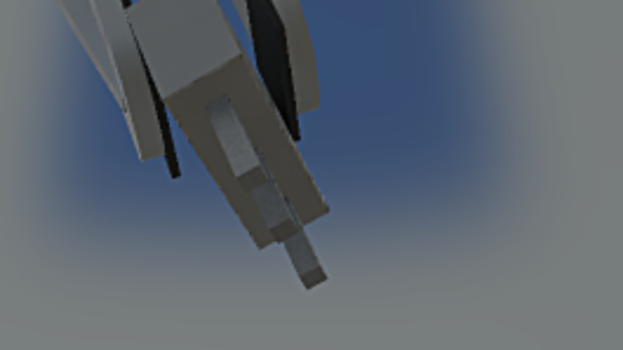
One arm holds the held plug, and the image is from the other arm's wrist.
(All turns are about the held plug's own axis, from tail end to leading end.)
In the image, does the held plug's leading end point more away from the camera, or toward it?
toward
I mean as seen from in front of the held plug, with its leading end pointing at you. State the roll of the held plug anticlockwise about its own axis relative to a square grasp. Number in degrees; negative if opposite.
16
